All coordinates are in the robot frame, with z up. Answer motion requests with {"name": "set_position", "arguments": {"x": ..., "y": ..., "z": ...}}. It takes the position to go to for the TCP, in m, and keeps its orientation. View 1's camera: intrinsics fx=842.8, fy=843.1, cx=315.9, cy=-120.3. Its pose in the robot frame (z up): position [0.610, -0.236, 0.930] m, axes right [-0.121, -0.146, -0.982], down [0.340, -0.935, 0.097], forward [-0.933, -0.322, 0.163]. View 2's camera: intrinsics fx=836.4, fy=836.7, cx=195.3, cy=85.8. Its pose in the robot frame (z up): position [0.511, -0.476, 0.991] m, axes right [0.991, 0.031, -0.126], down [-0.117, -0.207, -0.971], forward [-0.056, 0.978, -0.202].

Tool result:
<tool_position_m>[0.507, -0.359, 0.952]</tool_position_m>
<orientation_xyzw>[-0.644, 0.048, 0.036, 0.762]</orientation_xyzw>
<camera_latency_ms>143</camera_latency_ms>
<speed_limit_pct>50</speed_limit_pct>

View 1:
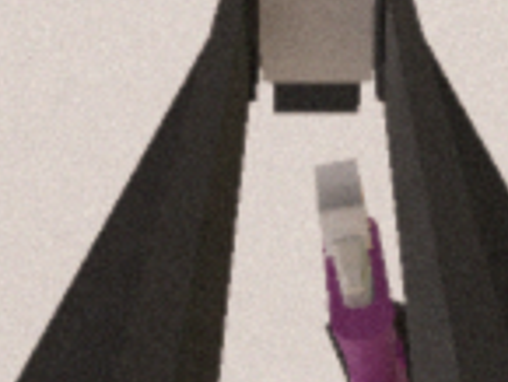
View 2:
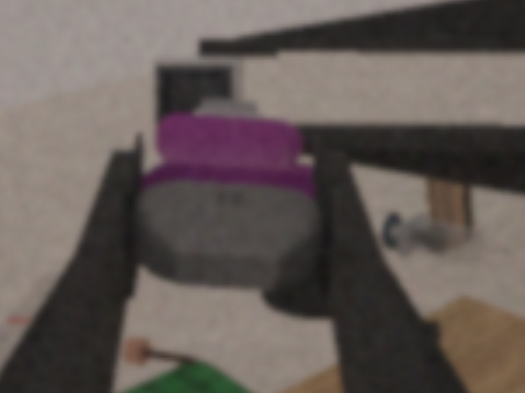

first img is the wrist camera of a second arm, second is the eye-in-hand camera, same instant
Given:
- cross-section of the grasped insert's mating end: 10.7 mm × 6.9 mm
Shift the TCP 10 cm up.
{"name": "set_position", "arguments": {"x": 0.507, "y": -0.359, "z": 1.052}}
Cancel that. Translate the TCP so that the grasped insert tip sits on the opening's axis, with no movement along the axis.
{"name": "set_position", "arguments": {"x": 0.500, "y": -0.358, "z": 0.956}}
